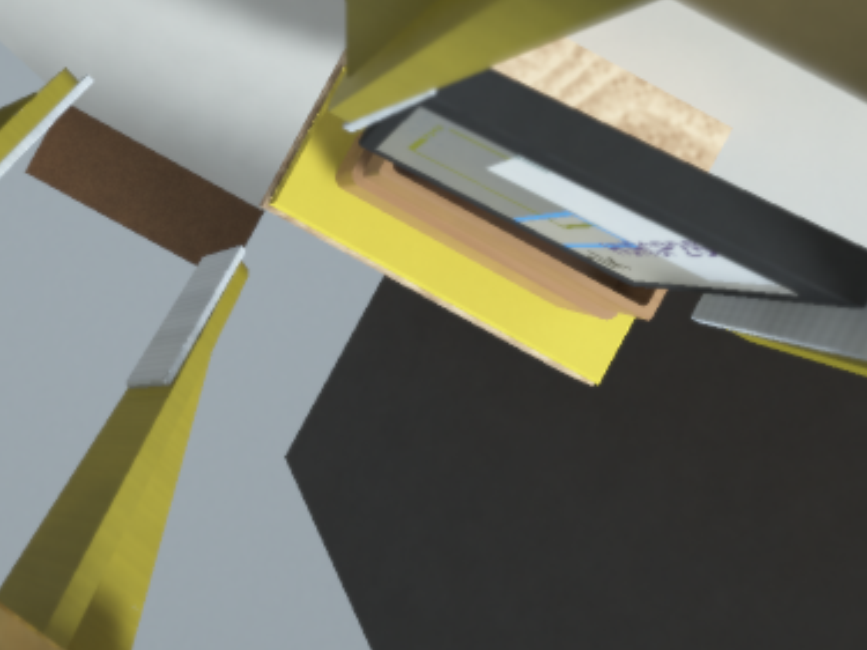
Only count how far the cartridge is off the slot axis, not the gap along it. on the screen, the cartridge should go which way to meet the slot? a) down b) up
a

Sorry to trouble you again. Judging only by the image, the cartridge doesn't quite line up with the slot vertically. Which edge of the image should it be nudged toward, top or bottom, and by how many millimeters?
Bottom, 4.1 mm

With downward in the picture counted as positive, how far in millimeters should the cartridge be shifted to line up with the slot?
+4.1 mm

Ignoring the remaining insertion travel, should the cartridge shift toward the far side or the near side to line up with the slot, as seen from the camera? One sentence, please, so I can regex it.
It should shift toward the far side.

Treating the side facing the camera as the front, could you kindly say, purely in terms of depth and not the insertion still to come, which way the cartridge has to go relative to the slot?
Toward the back

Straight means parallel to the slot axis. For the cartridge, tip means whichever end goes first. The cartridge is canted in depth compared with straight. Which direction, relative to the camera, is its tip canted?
Away from the camera

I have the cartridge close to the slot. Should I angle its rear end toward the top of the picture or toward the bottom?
Bottom

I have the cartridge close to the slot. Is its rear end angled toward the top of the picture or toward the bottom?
Top
